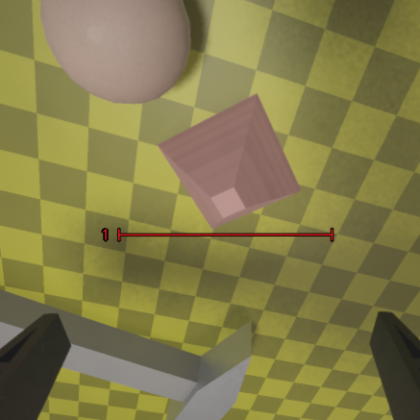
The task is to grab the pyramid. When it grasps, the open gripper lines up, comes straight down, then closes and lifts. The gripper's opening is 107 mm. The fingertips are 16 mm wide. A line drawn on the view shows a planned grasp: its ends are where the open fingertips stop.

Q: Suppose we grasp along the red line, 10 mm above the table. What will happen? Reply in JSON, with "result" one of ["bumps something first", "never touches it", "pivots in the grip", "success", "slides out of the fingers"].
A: {"result": "slides out of the fingers"}
